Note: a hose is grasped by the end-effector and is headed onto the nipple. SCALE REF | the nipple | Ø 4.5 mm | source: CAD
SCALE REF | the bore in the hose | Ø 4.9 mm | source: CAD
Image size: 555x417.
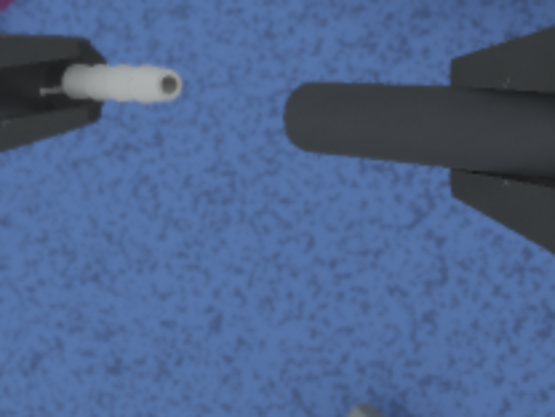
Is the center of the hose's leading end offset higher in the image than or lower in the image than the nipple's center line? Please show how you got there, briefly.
Leading end at (311, 116), nipple at (169, 84)
Gap along the axis ≈ 24.2 mm
Pushed straight on, it lands at (175, 108)
Its miss has a component of 23.2 px down in the image
Scale that way ≈ 8.63 px/mm
Offset = 23.2 / 8.63 = 2.7 mm
Answer: lower

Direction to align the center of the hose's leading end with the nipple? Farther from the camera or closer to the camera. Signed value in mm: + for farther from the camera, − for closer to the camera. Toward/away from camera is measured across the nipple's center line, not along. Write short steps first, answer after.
Leading end at (311, 116), nipple at (169, 84)
Gap along the axis ≈ 24.2 mm
Pushed straight on, it lands at (175, 108)
Its miss has a component of 7.4 px farther from the camera
Scale that way ≈ 7.09 px/mm
Offset = 7.4 / 7.09 = 1.0 mm
Answer: -1.0

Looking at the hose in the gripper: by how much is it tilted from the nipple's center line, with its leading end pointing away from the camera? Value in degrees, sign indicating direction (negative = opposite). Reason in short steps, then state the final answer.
If it were straight, the hose would be seen about 41° from end-on
It's seen about 36° from end-on
Its tail end leans 41 - 36 = 5° closer to the camera, so its leading end points farther from the camera
Answer: 5

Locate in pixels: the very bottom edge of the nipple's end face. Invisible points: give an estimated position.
(168, 100)

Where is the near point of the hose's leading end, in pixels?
(281, 115)

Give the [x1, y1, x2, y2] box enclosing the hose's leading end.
[281, 81, 339, 152]

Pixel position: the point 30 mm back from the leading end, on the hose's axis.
(523, 132)

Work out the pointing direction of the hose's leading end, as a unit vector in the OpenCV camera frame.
[-0.51, -0.01, 0.86]
